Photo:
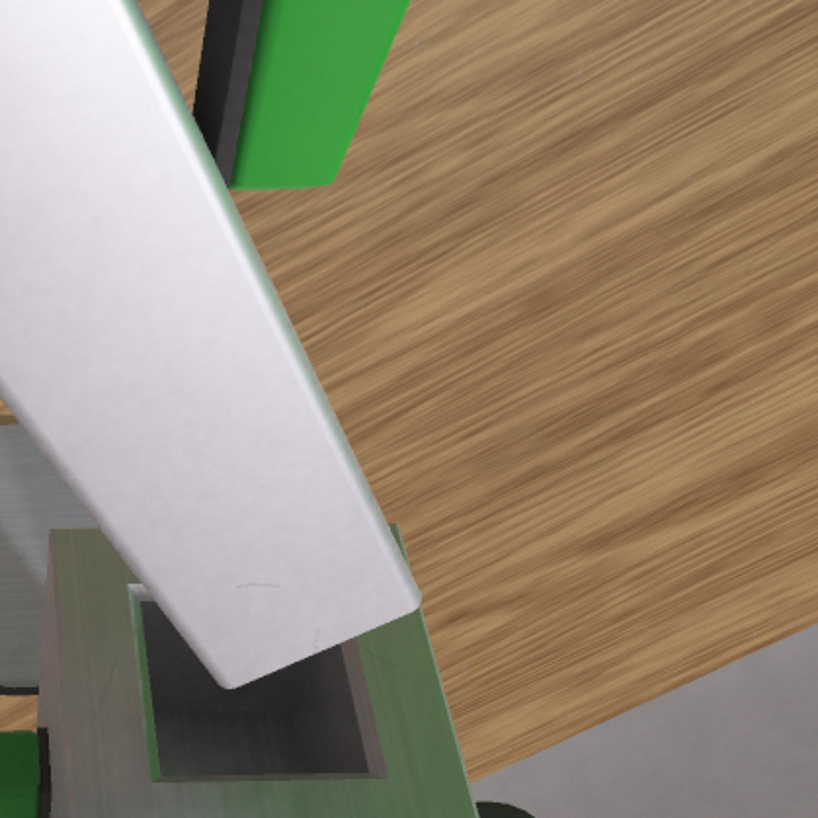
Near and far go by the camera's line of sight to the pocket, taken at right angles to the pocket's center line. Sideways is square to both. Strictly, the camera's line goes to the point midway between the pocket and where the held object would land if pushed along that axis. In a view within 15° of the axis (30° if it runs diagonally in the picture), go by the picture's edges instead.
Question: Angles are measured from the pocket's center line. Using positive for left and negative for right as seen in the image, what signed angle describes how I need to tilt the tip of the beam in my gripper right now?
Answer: 23.9°

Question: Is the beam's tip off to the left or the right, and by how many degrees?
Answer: The right, 23.9°

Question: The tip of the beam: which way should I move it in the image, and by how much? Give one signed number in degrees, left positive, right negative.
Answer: 23.9°

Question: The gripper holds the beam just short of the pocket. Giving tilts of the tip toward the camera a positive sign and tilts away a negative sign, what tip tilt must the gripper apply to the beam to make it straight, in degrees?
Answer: +12.3°

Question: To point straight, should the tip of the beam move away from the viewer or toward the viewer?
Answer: toward

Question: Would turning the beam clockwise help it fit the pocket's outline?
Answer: Yes.
